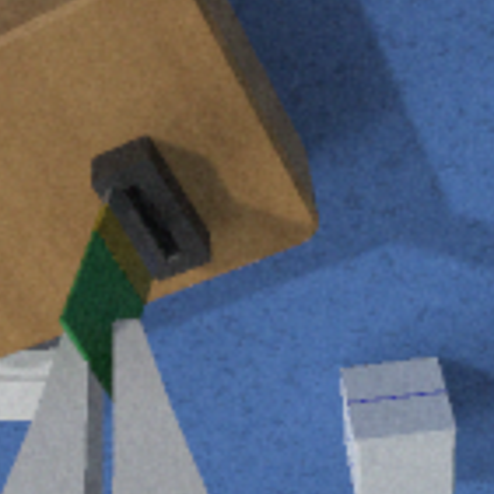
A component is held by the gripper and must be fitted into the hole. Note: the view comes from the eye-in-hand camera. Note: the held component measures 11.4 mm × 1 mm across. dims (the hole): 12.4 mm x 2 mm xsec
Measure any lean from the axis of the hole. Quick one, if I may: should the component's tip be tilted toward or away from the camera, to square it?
Toward
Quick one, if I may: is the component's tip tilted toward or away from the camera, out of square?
Away
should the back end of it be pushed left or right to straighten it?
right
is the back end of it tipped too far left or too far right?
left
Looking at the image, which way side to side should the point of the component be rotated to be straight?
Left
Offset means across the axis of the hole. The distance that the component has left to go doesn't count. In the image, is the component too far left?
Yes
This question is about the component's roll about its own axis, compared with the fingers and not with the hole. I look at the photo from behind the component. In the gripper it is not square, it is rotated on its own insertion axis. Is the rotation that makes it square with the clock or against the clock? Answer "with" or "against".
with
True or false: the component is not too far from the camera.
True
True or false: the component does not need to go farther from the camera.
False
